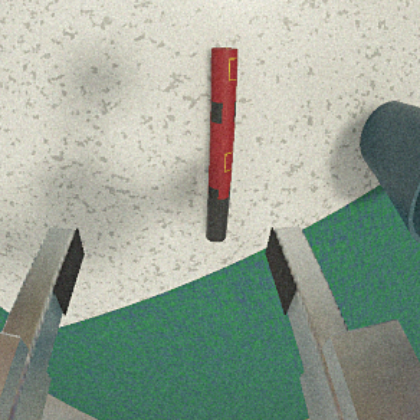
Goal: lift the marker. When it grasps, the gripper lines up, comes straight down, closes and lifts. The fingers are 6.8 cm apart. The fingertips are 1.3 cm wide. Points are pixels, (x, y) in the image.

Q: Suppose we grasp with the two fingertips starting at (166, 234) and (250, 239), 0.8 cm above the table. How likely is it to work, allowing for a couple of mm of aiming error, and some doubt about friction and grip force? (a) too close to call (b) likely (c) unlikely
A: b
